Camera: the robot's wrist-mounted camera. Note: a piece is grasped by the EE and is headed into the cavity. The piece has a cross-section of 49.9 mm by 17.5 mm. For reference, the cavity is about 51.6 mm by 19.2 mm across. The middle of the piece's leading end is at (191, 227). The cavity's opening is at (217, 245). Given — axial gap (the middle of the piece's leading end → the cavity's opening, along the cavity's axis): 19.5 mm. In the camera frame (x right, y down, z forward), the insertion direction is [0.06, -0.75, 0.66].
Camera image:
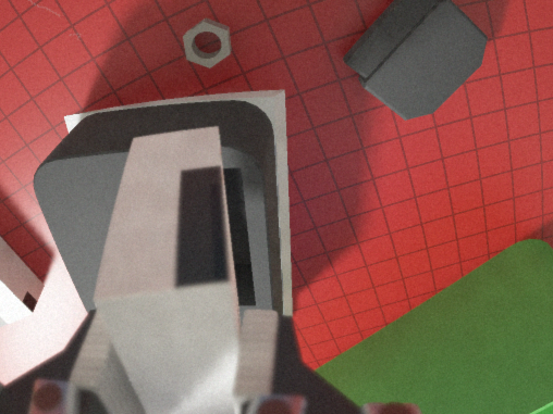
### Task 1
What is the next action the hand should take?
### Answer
Swing the piece's tail end 10.8° left and 3.9° away from the camera, pivoting on its leading end. Move the piece 0.0077 m right and 0.0195 m away from the camera. Then guide it straight in.

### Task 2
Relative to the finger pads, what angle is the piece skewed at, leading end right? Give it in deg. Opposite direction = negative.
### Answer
-11.4

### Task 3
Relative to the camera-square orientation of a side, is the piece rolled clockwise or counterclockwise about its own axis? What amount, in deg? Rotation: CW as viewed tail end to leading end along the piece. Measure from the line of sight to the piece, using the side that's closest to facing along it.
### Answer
counterclockwise, 8.9°

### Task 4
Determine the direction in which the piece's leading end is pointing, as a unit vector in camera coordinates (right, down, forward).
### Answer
[-0.13, -0.74, 0.66]

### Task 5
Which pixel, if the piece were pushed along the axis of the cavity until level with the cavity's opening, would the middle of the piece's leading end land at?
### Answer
(206, 184)

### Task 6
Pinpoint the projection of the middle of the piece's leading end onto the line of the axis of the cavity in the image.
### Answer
(205, 291)

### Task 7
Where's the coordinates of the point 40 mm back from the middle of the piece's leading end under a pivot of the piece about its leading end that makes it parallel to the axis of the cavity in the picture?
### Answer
(148, 365)
